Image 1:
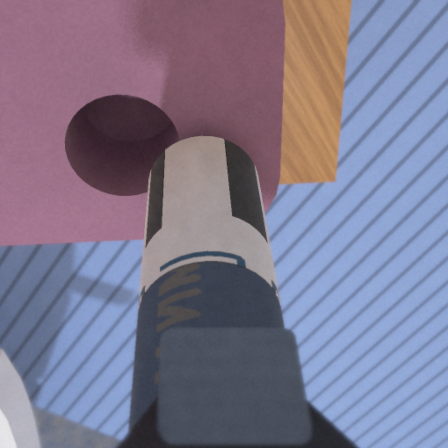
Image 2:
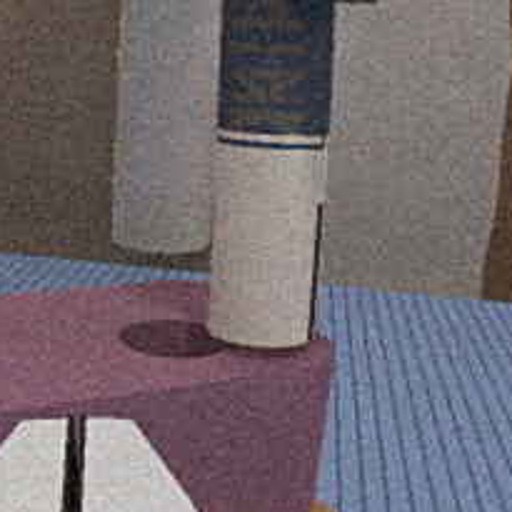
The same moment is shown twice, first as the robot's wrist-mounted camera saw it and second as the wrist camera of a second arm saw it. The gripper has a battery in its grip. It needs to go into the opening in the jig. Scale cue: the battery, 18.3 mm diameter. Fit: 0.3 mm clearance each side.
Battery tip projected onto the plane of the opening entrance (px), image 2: [259, 342]
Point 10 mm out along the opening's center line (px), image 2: [178, 281]
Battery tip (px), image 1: [203, 184]
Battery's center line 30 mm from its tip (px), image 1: [208, 299]
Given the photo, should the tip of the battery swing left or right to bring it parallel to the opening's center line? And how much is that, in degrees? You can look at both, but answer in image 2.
Left, 1°
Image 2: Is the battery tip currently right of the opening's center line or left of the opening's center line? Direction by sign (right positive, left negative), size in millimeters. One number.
14.5
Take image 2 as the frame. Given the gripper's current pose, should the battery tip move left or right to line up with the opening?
Left
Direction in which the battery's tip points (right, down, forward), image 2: [-0.03, 0.97, 0.24]
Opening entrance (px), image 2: [174, 338]
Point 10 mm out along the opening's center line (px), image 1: [118, 180]
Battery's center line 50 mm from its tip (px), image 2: [277, 30]
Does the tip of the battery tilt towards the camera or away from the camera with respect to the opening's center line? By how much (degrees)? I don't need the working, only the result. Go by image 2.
Towards, 2°
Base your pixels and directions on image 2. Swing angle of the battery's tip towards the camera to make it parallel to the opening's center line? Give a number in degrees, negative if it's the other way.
-2
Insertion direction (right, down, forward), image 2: [-0.04, 0.96, 0.27]
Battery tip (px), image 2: [260, 331]
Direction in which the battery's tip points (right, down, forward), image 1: [0.00, -0.57, 0.82]
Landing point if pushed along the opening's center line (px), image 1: [203, 178]
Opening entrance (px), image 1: [122, 147]
